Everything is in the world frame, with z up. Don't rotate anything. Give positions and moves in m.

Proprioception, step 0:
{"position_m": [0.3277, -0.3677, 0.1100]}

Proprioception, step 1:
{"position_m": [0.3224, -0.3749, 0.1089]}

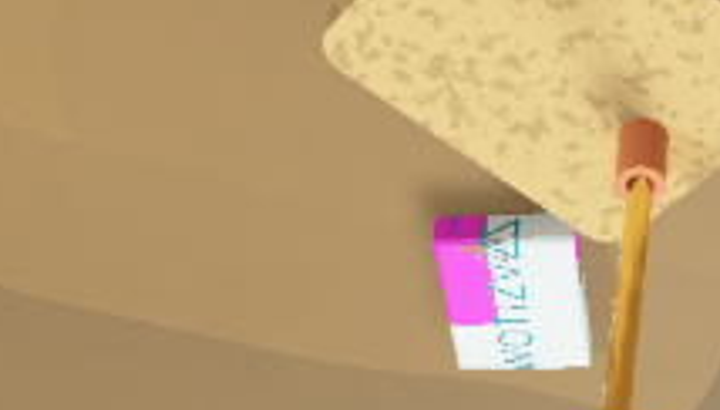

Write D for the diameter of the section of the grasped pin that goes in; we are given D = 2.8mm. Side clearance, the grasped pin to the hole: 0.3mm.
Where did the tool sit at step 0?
[0.3277, -0.3677, 0.1100]

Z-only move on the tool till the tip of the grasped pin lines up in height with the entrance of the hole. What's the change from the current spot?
[0.0000, 0.0000, -0.0014]
